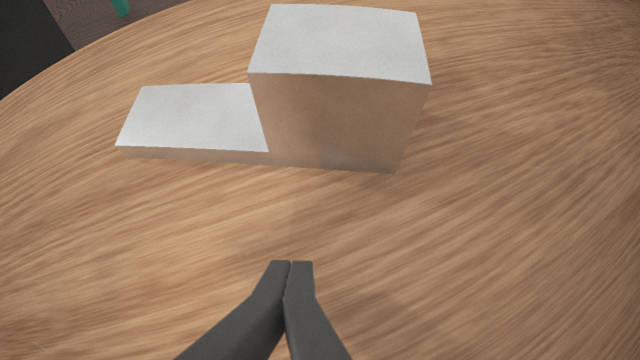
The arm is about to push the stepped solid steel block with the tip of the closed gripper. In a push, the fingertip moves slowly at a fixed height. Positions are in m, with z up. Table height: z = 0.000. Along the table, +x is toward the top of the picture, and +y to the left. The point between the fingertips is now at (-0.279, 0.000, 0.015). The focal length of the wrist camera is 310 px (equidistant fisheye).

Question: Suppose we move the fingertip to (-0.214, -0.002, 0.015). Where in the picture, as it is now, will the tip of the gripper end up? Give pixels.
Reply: (301, 136)

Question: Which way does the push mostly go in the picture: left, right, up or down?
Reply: up

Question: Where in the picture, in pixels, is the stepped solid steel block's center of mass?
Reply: (299, 99)

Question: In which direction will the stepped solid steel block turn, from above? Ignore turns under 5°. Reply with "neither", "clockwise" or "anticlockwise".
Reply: neither

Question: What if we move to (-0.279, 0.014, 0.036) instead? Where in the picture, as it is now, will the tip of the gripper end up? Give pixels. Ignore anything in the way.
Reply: (242, 268)

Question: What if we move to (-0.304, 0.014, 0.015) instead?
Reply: (253, 340)

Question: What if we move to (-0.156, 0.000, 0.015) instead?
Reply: (301, 56)

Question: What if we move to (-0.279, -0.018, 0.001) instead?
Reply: (335, 283)
